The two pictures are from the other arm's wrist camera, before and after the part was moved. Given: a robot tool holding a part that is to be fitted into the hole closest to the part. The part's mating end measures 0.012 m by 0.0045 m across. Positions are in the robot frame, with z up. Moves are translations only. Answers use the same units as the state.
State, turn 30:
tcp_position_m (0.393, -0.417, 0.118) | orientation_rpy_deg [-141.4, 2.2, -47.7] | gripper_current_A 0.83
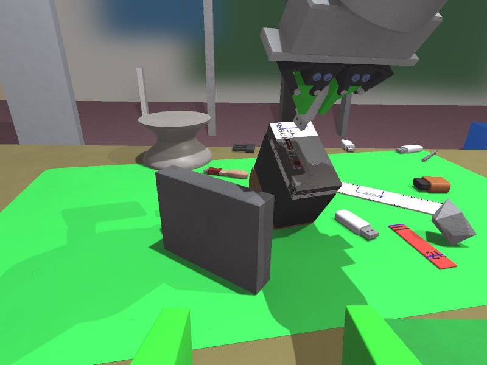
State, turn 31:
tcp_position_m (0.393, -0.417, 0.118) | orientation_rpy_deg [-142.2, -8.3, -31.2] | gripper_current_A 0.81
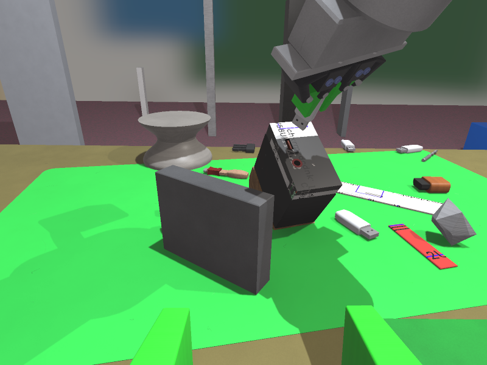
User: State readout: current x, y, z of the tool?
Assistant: (0.393, -0.417, 0.118)

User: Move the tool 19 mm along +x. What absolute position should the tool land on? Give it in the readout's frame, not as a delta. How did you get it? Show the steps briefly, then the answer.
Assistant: Now at (0.393, -0.417, 0.118)
Move by (0.019, 0.000, 0.000)
x: 0.393 + 0.019 = 0.412
y: -0.417 + 0.000 = -0.417
z: 0.118 + 0.000 = 0.118
=> (0.412, -0.417, 0.118)
